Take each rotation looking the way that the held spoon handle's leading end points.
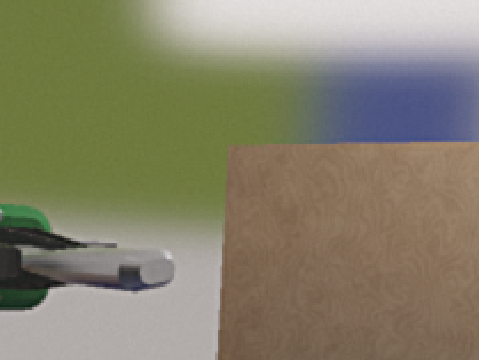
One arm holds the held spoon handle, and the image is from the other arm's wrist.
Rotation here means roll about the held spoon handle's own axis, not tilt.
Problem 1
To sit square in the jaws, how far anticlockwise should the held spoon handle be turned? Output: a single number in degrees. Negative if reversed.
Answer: 11
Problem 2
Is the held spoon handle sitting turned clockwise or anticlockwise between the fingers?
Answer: clockwise
